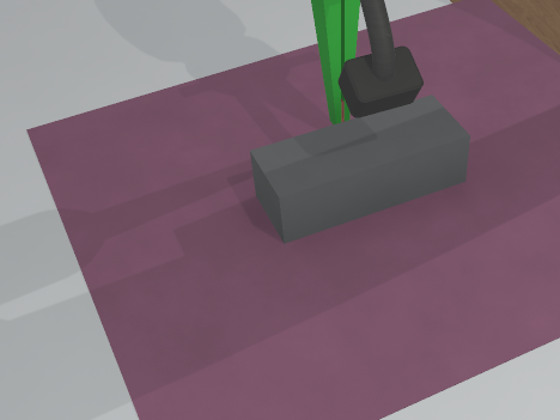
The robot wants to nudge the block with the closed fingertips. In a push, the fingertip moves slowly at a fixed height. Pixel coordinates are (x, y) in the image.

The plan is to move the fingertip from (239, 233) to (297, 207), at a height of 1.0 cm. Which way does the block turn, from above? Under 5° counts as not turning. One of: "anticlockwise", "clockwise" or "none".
none
